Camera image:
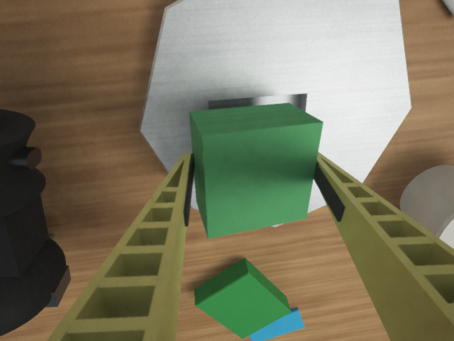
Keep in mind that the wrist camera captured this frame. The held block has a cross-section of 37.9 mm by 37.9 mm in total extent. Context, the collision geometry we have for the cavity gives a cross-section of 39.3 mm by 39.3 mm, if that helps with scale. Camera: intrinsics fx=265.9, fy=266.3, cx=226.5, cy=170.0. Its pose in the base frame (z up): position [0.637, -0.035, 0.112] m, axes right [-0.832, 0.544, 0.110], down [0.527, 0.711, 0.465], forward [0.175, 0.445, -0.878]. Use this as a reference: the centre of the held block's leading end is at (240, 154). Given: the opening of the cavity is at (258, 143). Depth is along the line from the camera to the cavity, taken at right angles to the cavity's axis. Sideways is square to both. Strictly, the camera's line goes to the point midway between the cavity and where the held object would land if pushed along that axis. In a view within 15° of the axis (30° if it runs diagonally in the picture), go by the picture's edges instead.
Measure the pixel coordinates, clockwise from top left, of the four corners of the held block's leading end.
(189, 111), (288, 102), (279, 186), (196, 200)
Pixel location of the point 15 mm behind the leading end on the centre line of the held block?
(253, 172)
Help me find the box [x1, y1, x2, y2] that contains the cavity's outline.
[208, 93, 307, 187]
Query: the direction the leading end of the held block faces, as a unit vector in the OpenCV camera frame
[-0.27, -0.47, 0.84]
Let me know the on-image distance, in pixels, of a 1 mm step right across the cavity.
2.4
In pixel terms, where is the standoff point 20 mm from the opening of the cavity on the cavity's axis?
(270, 164)
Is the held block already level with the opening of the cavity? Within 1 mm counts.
No
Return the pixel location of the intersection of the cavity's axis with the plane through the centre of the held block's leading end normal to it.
(262, 150)
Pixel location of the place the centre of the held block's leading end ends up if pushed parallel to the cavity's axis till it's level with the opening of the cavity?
(237, 146)
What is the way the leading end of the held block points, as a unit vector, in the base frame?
[0.12, -0.11, -0.99]
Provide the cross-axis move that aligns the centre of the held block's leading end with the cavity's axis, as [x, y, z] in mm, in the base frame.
[-7.9, 4.0, 0.0]
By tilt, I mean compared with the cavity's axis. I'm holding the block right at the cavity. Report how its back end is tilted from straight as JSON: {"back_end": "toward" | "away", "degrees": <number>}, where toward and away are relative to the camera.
{"back_end": "away", "degrees": 5}
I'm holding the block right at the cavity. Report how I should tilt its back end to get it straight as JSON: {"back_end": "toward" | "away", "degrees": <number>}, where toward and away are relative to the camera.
{"back_end": "toward", "degrees": 5}
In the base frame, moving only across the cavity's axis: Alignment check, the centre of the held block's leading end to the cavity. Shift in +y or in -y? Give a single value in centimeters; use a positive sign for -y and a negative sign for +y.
-0.4
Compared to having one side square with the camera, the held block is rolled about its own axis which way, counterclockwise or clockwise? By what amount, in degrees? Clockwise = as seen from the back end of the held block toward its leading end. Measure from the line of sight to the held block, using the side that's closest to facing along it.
33 deg clockwise
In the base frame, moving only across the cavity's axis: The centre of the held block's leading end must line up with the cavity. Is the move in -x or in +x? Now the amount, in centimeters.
0.8 cm -x
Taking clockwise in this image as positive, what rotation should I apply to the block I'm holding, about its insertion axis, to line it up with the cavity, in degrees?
-2°
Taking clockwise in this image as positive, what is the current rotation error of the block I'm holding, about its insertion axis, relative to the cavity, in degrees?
+2°
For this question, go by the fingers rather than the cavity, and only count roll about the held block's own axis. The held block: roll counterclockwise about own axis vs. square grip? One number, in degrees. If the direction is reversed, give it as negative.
+1
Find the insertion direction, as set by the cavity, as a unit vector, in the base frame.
[0.00, 0.00, -1.00]
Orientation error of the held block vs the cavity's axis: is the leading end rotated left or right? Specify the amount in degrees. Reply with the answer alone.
8 deg left
